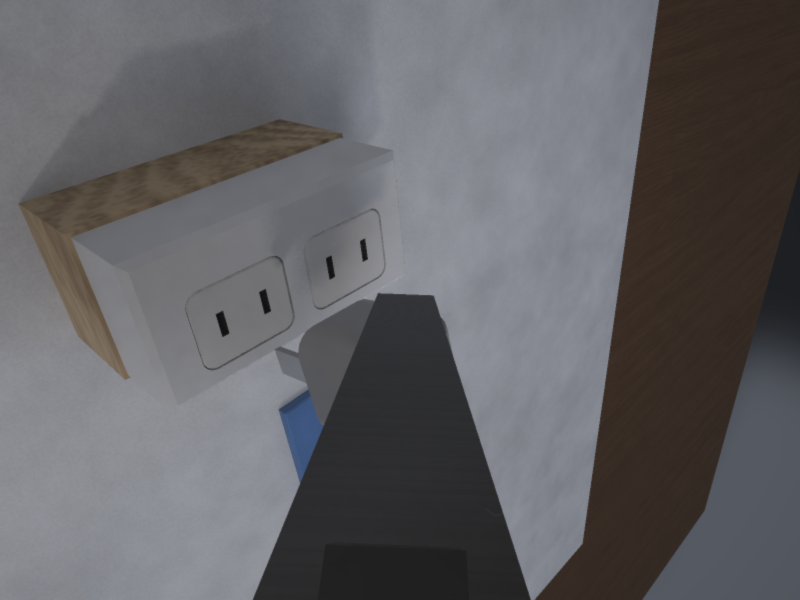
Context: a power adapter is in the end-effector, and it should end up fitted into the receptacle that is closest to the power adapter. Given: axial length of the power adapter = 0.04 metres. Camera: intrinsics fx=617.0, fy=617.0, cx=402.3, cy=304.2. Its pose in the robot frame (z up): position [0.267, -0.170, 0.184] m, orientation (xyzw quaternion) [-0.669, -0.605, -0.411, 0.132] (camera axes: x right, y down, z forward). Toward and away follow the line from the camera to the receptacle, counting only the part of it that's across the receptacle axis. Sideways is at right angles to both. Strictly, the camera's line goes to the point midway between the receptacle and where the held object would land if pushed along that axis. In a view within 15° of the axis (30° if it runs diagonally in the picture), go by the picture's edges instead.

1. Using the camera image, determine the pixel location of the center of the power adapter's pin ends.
(302, 346)
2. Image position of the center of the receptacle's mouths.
(244, 312)
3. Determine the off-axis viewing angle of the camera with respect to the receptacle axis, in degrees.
39
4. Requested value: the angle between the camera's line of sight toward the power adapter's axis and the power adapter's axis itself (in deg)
37
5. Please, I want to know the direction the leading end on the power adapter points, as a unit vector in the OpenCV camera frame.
[-0.68, -0.15, 0.71]
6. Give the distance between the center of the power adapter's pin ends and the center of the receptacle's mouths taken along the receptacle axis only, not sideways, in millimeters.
22.3
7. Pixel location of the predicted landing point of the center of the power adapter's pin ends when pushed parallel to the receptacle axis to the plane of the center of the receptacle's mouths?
(249, 314)
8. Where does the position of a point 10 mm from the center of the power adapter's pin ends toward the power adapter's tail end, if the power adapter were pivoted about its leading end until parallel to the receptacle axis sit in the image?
(330, 363)
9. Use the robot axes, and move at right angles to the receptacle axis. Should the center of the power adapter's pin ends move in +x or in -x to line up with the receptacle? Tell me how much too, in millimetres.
1.0 mm -x
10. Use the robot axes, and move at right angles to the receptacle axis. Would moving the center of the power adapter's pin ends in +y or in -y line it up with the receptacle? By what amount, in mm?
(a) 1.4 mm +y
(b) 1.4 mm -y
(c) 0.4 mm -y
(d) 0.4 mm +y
b
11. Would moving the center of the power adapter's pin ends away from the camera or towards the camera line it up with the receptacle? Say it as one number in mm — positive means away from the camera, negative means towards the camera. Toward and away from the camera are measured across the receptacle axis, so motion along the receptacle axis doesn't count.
-1.8
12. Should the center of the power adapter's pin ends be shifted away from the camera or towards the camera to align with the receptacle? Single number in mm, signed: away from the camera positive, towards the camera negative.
-1.8
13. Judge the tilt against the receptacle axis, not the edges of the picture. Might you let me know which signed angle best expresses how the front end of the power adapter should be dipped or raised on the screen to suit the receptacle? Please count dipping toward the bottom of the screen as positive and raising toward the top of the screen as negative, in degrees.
-7°
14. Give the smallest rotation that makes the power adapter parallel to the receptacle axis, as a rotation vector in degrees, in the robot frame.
[-2, 11, 0]
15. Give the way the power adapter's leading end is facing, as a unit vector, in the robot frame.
[0.19, 0.04, -0.98]
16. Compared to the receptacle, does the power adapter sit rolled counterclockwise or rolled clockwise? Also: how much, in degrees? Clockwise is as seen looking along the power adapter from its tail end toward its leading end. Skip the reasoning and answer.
1° clockwise
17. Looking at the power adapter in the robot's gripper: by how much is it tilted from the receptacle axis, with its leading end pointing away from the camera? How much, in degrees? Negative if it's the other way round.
9
